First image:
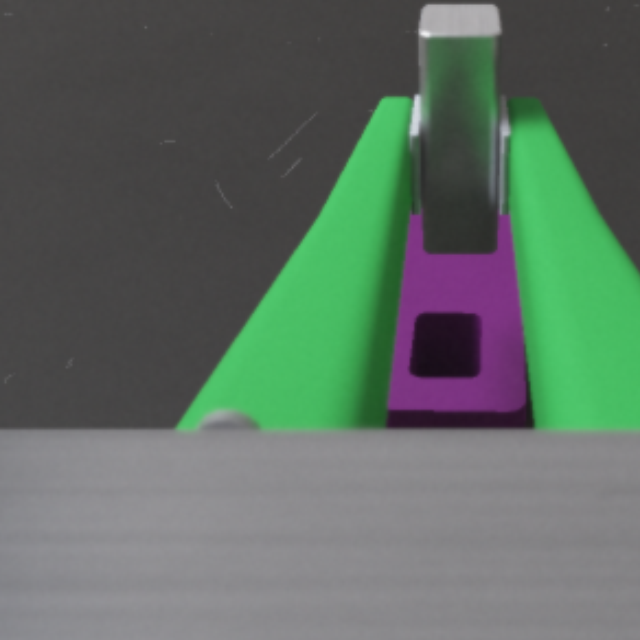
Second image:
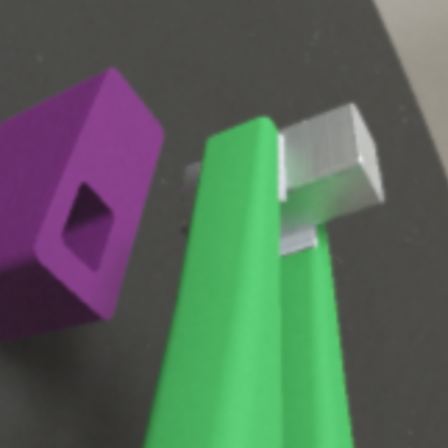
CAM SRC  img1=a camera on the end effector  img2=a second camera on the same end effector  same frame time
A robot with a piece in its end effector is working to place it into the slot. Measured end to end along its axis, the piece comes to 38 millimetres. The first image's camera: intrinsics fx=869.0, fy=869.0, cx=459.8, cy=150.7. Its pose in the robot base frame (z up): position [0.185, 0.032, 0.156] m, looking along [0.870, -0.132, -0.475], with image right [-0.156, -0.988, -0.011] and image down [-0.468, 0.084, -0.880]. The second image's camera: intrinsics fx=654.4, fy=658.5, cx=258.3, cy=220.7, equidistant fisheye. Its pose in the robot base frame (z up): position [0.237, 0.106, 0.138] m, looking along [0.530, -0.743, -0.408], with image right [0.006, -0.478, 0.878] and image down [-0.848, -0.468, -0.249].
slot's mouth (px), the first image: (446, 343)
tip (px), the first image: (460, 229)
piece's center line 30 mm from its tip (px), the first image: (460, 64)
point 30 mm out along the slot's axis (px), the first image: (443, 211)
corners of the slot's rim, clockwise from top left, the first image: (416, 312), (482, 313), (480, 378), (407, 377)
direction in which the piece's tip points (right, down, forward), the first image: [0.00, 0.92, 0.40]
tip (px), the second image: (197, 213)
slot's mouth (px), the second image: (89, 226)
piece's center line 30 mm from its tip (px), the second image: (331, 164)
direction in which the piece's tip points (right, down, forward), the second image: [-0.89, 0.30, 0.35]
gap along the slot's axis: 28.5 mm
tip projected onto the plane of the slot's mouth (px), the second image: (93, 245)
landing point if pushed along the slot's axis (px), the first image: (461, 355)
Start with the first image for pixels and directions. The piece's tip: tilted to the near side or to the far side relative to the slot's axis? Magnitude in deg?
near side, 5°
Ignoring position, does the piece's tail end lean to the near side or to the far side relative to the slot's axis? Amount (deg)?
far side, 5°
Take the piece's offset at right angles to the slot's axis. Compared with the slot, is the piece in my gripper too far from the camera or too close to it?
It's too close to the camera.
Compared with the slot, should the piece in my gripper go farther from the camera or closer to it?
It should go farther from the camera.
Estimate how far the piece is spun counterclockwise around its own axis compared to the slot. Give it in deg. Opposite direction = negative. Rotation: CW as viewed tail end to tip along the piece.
2
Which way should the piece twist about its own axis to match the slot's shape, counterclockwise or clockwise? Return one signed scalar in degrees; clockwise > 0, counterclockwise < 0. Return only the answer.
2
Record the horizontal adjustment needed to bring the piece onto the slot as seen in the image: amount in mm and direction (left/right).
2.9 mm left
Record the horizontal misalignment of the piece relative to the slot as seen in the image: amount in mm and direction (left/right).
2.9 mm right
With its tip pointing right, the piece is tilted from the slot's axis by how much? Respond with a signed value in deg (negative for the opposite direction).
-1
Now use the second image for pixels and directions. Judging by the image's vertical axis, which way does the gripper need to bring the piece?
Up
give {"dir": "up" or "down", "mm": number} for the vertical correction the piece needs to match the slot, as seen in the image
{"dir": "up", "mm": 4.4}
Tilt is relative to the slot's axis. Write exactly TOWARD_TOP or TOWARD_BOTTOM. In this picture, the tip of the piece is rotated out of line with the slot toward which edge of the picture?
TOWARD_BOTTOM
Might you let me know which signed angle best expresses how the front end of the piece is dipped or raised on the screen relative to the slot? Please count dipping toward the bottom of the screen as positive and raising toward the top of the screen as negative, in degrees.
+3°
